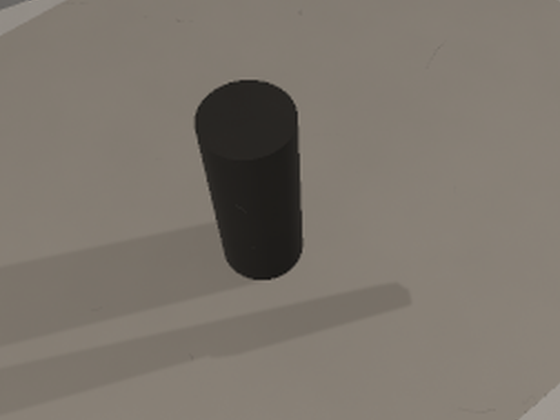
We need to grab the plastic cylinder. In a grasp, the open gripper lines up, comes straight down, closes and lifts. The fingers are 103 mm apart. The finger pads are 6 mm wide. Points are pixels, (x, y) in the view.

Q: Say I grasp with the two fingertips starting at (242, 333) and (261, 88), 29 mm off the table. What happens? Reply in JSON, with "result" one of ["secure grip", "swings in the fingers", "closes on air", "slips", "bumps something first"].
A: {"result": "secure grip"}
